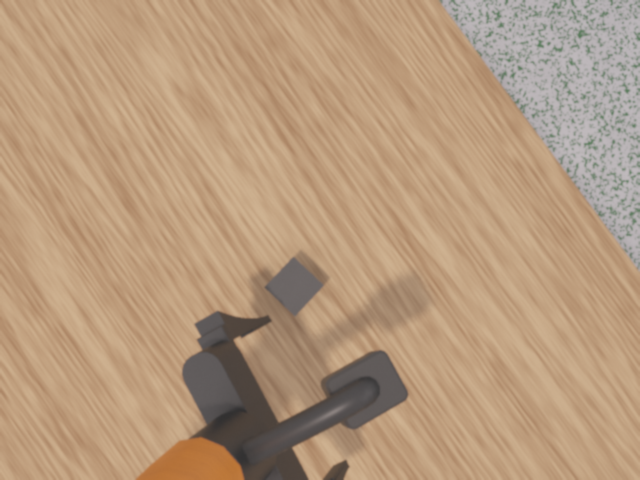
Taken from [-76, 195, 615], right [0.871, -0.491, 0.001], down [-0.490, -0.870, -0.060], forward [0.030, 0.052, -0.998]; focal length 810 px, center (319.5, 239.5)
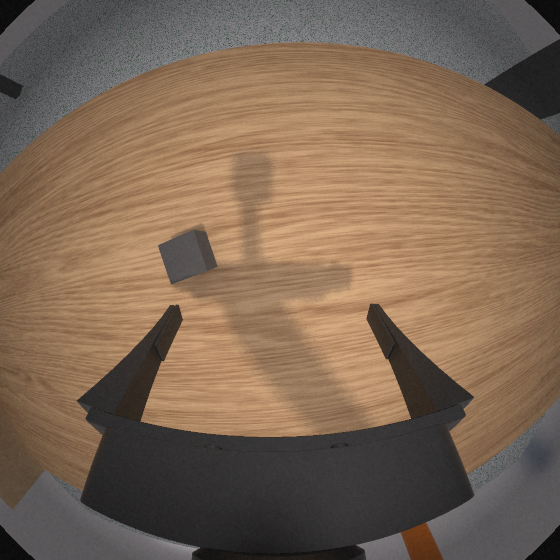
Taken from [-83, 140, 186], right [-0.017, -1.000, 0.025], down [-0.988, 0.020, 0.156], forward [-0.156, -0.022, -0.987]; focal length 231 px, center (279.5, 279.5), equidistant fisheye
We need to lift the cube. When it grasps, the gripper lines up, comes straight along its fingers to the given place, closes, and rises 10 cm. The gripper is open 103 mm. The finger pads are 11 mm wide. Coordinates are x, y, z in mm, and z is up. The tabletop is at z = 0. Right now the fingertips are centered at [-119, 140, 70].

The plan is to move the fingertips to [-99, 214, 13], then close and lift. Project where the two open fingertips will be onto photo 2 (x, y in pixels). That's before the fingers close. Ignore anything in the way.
[129, 268] and [244, 266]

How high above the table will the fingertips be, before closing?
13 mm

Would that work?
Yes.

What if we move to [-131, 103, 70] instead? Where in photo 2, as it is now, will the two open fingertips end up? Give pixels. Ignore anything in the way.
[247, 334] and [418, 326]

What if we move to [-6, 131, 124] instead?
[159, 51] and [423, 63]

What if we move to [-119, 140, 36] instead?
[200, 297] and [349, 297]
